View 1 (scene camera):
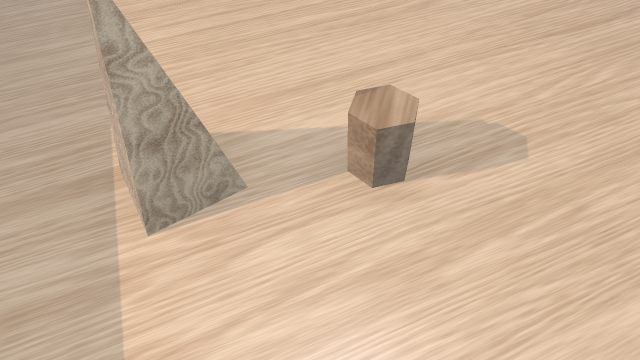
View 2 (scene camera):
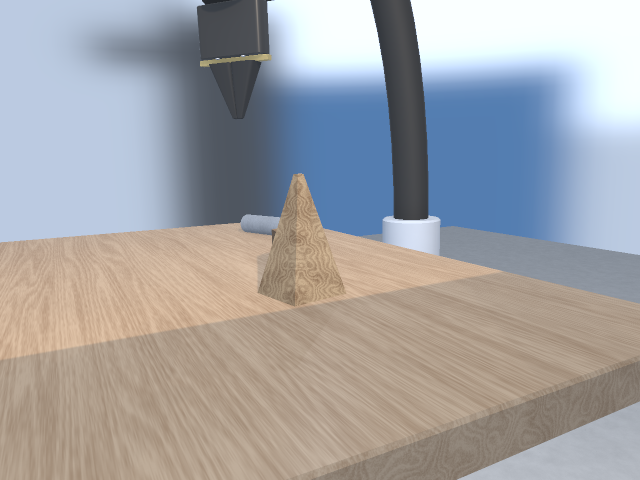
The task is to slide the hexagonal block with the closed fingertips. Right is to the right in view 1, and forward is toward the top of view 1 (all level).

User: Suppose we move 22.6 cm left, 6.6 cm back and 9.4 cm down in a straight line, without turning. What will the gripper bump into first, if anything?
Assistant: The pyramid
